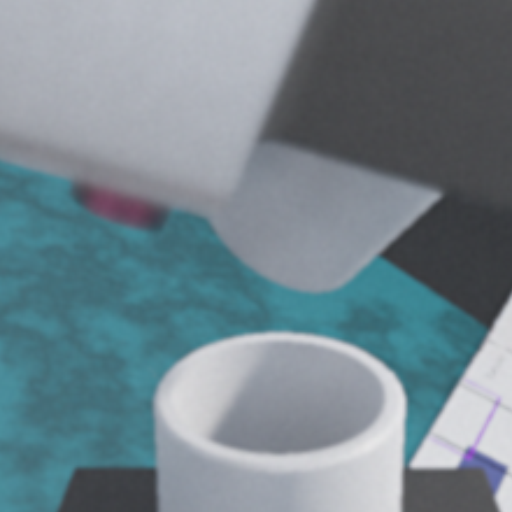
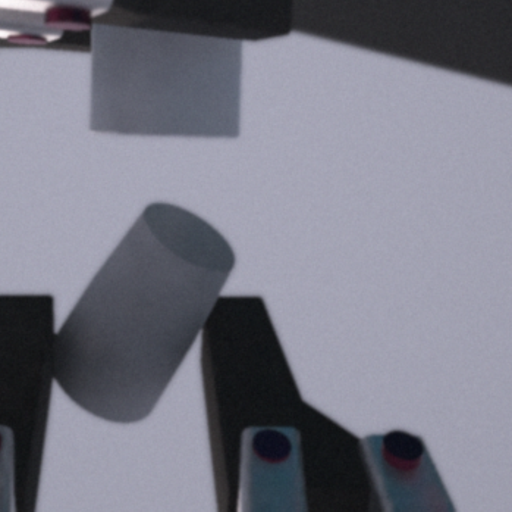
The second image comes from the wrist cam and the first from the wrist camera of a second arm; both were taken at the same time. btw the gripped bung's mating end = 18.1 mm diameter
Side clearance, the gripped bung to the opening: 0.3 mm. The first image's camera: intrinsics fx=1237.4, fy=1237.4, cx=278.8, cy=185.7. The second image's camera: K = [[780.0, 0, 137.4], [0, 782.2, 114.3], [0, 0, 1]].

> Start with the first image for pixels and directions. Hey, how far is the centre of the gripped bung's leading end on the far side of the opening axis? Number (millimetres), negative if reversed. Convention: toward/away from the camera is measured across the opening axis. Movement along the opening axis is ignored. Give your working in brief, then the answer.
The first image: tip at (280, 221), opening at (279, 393)
The second image: tip at (190, 235), opening at (163, 136)
Let g be the gap along the axis, d the offset away from the first image's camera, and s the offset to the right in the first image
s ≈ 0.1 mm
In the first image it looks 14.6 mm out along the axis: 0.85 g + 0.53 d = 14.6
In the second image it looks 4.3 mm across the axis (right is positive): 0.91 d - 0.42 s = 4.3
Solving: g = 14.2 mm, d = 4.8 mm
So: 4.8
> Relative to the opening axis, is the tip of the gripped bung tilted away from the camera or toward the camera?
Away
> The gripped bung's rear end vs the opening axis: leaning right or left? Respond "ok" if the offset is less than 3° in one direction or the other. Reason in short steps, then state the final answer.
Tip at (280, 221)
10 mm back along its center line: (341, 142)
If it were straight, that would be at (280, 111)
The difference has a component of 60.4 px right
At about 12.14 px/mm, that's 60.4 / 12.14 = 5.0 mm
Its rear end leans asin(5.0 / 10) = 30° that way, so its tip points left
So: Right
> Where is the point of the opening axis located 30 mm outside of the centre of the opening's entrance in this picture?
(279, 61)
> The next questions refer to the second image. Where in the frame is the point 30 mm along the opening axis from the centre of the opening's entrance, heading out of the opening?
(156, 347)
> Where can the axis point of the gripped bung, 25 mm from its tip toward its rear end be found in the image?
(112, 358)
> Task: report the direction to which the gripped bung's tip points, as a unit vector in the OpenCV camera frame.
[0.47, -0.82, -0.33]
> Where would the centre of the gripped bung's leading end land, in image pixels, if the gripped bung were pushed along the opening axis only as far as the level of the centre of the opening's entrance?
(193, 137)
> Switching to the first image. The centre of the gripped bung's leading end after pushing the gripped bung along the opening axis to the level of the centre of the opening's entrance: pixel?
(280, 364)
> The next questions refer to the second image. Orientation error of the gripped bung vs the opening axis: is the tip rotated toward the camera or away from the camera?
Toward
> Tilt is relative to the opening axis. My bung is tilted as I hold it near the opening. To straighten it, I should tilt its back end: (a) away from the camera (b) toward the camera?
b
